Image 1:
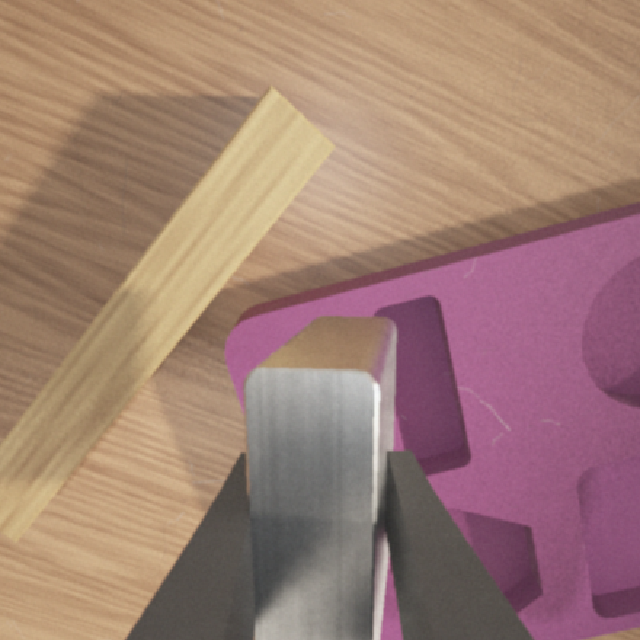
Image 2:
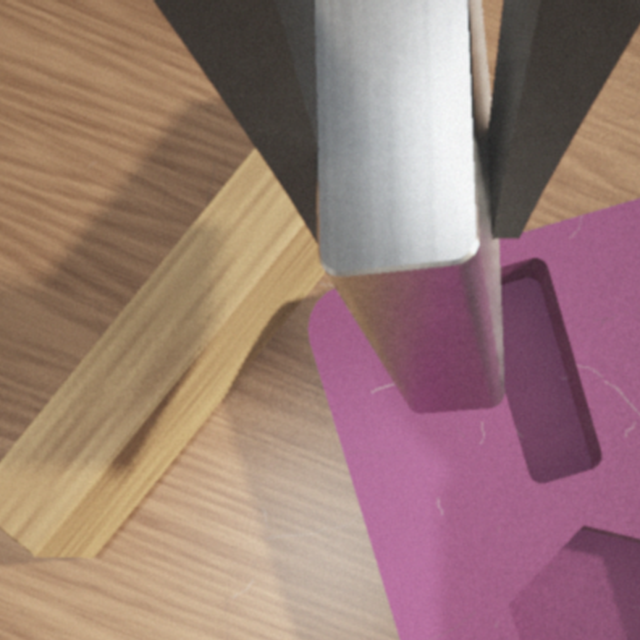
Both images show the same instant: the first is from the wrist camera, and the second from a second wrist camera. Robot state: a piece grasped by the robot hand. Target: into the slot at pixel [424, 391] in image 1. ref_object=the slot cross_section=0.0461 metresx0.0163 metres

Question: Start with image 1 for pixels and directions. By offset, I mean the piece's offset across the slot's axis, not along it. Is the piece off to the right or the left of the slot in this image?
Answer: The left

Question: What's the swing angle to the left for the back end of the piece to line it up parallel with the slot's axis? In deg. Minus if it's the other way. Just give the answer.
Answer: -7

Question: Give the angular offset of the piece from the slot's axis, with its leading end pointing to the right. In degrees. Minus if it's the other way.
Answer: 7

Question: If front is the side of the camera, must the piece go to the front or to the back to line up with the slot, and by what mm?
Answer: To the back, 11 mm.

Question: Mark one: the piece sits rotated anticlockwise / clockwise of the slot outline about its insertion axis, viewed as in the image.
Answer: clockwise

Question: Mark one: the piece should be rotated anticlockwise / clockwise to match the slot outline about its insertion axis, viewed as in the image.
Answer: anticlockwise

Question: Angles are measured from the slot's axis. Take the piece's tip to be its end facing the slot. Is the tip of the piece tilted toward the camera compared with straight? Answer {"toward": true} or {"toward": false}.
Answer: {"toward": false}

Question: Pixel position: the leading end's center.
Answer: x=352, y=438

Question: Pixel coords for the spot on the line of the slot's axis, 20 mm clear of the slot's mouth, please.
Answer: x=438, y=423

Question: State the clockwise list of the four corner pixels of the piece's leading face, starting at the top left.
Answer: x=310, y=315, x=396, y=316, x=390, y=551, x=312, y=546

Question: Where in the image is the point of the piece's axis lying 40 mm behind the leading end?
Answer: x=314, y=545

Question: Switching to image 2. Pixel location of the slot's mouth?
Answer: x=538, y=371

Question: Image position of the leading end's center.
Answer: x=450, y=268

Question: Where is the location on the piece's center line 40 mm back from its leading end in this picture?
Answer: x=396, y=57

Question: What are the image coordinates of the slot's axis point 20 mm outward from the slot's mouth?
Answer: x=555, y=340

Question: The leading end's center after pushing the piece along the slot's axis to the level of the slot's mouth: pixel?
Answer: x=445, y=348

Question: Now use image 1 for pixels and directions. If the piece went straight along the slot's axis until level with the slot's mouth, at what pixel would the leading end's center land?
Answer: x=344, y=371
